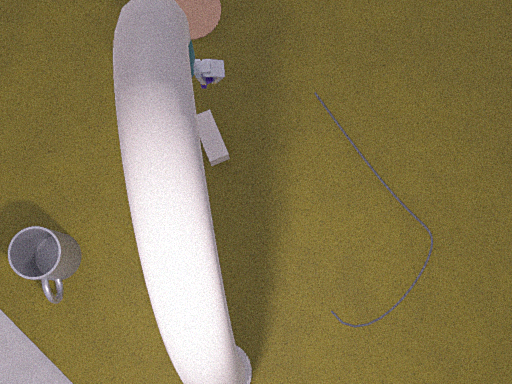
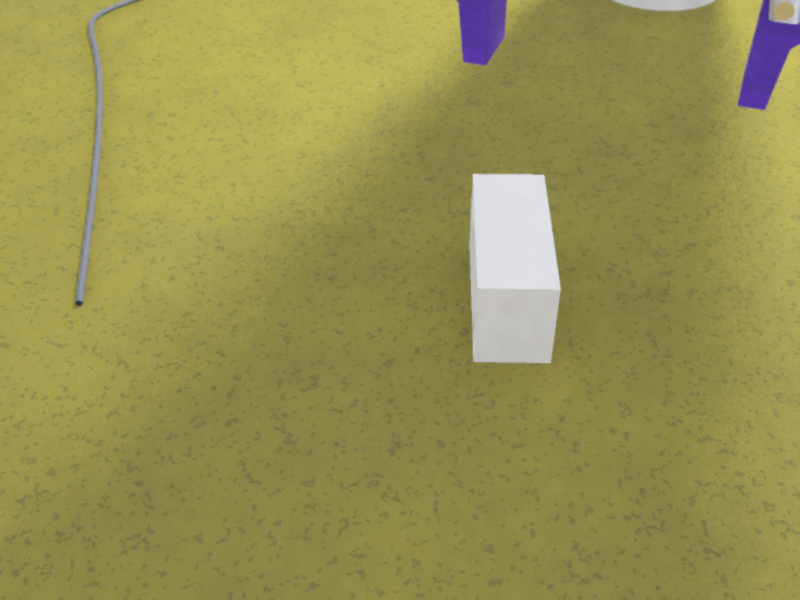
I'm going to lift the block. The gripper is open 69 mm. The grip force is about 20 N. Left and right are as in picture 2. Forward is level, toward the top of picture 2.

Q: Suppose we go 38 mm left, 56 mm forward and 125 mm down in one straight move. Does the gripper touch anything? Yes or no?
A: Yes
